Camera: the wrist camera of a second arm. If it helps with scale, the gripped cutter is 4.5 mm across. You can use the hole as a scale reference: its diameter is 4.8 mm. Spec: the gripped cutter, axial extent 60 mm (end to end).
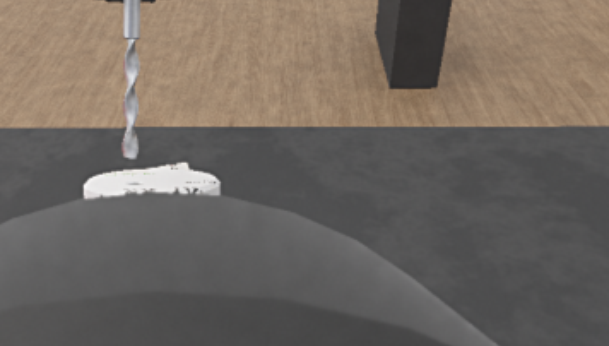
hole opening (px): (134, 183)
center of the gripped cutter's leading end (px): (129, 157)
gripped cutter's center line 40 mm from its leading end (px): (132, 11)
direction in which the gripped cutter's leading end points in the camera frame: [-0.02, 0.98, 0.21]
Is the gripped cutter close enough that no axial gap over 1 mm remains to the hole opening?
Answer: no
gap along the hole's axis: 7.4 mm
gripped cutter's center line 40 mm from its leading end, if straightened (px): (125, 12)
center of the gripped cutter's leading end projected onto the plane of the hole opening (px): (130, 182)
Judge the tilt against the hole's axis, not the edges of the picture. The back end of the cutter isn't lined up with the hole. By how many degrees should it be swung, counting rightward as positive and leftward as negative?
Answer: -2.4°
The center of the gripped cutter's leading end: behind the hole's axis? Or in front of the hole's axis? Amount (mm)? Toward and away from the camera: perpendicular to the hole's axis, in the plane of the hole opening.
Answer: Unclear from this view: probably between 3.0 mm in front and 8.0 mm behind. A closer look or another angle would help.
